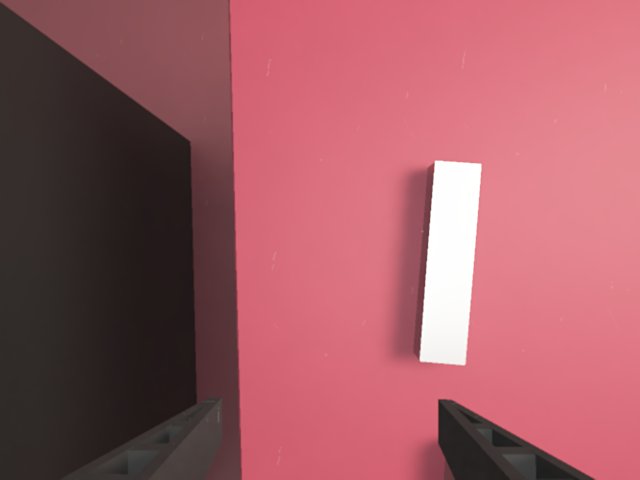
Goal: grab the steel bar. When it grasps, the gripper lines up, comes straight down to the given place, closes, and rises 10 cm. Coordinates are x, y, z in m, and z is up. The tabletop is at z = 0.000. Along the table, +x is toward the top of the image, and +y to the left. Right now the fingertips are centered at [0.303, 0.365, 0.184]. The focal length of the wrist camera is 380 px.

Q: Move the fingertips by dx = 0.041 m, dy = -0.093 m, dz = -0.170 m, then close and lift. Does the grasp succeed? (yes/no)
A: yes

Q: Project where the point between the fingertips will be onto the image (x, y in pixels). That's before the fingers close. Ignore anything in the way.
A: [445, 270]

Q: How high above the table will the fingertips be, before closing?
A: 0.014 m
